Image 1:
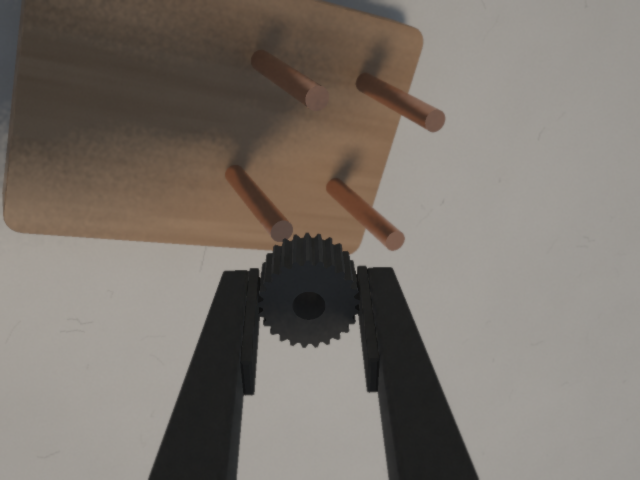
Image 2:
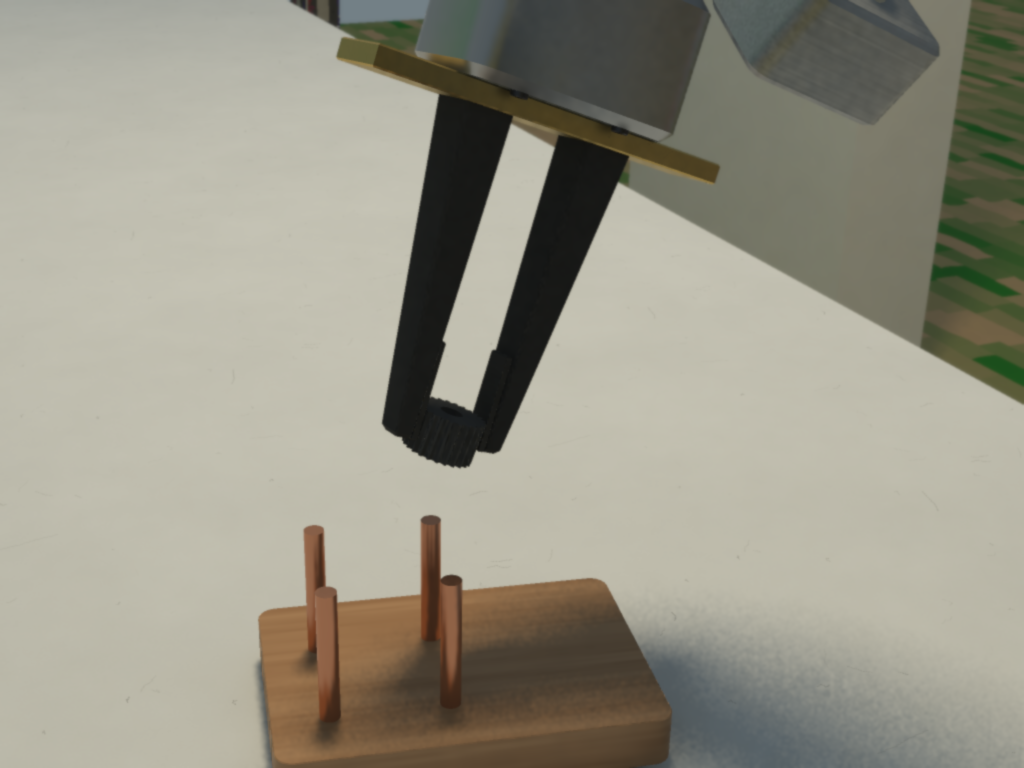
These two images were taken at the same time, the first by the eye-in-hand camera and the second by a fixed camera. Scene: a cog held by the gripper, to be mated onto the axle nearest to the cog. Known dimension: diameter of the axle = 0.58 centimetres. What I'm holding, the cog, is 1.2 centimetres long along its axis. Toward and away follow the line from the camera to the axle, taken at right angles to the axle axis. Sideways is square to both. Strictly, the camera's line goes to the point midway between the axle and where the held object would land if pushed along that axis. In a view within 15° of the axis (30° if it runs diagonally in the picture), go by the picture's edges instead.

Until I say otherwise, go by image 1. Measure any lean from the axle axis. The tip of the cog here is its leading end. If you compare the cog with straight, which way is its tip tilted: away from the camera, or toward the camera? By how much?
Away from the camera, 13 degrees

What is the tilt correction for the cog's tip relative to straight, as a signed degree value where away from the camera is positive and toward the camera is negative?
-13°

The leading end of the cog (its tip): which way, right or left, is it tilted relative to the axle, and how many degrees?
Right, 17°

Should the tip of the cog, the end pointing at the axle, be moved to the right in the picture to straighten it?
No

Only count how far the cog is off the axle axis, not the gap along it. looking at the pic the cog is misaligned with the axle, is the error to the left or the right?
to the left

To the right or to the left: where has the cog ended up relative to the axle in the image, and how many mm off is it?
To the left, 2 mm

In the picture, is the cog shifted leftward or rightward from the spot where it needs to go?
It's shifted leftward.
